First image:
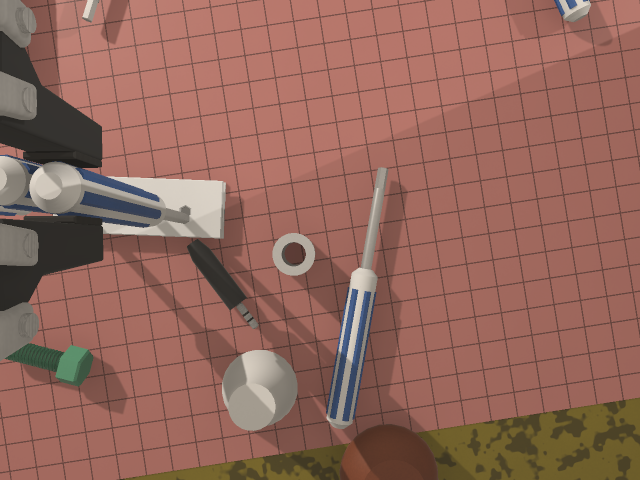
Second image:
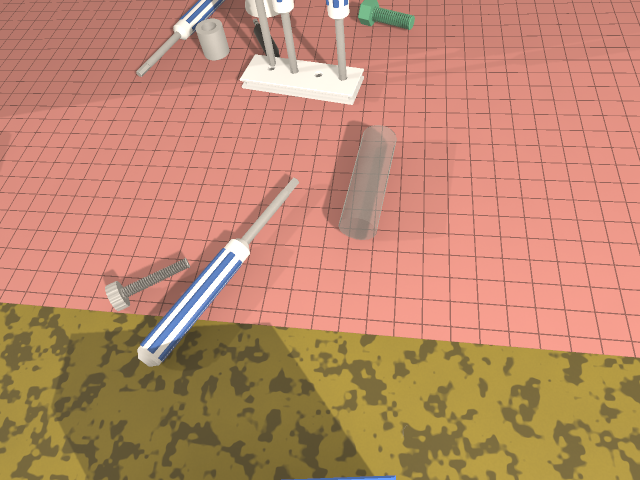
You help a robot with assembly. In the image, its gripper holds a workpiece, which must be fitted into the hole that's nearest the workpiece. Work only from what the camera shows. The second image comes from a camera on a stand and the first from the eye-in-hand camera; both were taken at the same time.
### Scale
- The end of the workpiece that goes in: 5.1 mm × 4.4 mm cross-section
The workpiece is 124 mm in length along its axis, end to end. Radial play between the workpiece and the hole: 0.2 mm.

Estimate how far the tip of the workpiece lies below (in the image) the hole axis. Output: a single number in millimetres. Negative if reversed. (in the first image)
3
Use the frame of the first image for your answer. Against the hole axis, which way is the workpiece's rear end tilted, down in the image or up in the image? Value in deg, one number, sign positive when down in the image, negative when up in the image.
-1
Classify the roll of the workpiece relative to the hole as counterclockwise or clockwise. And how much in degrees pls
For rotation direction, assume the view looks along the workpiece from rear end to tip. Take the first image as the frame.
counterclockwise, 3°
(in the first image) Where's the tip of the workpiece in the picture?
(185, 218)
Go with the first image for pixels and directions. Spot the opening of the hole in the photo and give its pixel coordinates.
(185, 211)
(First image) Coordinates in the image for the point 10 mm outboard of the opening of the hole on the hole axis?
(179, 210)
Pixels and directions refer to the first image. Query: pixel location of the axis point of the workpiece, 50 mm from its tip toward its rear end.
(150, 210)
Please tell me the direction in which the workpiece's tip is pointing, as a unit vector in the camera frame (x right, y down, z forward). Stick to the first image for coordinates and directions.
[0.00, 0.02, 1.00]
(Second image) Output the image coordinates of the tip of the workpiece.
(272, 64)
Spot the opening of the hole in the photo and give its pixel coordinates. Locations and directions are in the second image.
(271, 67)
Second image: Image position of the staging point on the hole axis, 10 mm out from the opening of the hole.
(268, 55)
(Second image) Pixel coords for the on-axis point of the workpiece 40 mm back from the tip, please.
(261, 9)
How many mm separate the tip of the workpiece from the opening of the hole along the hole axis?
0 mm
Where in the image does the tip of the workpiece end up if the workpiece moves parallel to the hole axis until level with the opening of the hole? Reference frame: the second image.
(272, 64)
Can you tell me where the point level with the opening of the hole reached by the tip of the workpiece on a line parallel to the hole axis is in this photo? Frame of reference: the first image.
(185, 218)
